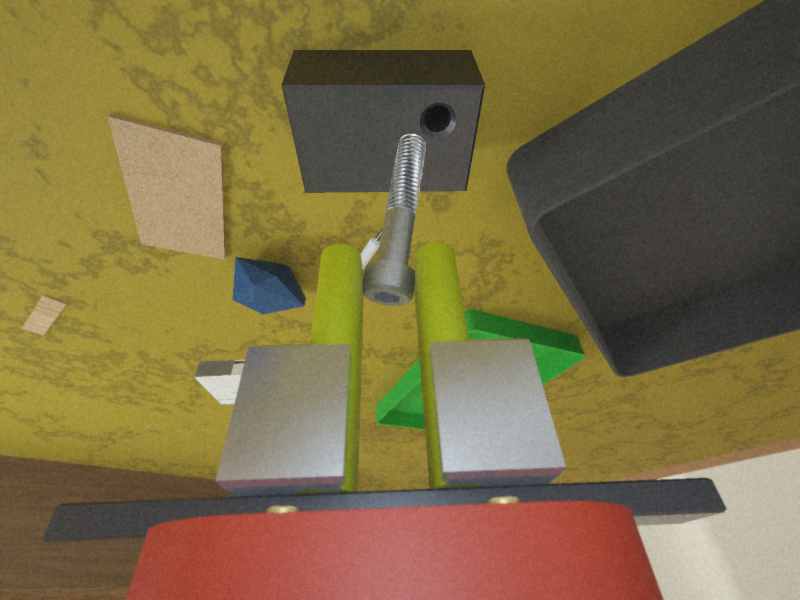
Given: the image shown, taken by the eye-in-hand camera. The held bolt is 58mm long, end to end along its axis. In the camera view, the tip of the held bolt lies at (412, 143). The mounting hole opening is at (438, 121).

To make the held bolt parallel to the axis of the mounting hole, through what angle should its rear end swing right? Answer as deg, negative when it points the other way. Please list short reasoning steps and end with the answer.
Leading end at (412, 143)
50 mm back along its center line: (390, 272)
If it were straight, that would be at (423, 242)
The difference has a component of 40.8 px left
At about 3.49 px/mm, that's 40.8 / 3.49 = 11.7 mm
Its rear end leans asin(11.7 / 50) = 14° that way, so its leading end points right
So: 14
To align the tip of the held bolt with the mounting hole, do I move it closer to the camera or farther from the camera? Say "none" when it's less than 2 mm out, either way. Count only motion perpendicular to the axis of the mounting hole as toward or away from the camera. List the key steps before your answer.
Leading end at (412, 143), mounting hole at (438, 121)
Gap along the axis ≈ 32.9 mm
Pushed straight in, it lands at (408, 100)
Its miss has a component of 27.4 px closer to the camera
Scale that way ≈ 2.43 px/mm
Offset = 27.4 / 2.43 = 11.3 mm
So: Farther
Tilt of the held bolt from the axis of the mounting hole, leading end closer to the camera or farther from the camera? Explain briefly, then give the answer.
Leading end at (412, 143)
50 mm back along its center line: (390, 272)
If it were straight, that would be at (423, 242)
The difference has a component of 31.4 px farther from the camera
At about 2.49 px/mm, that's 31.4 / 2.49 = 12.6 mm
Its rear end leans asin(12.6 / 50) = 15° that way, so its leading end points closer to the camera
So: Closer
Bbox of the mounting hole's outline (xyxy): [424, 107, 451, 134]
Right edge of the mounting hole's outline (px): (451, 118)
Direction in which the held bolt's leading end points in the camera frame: [0.14, -0.93, 0.35]
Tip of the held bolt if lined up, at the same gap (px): (446, 165)
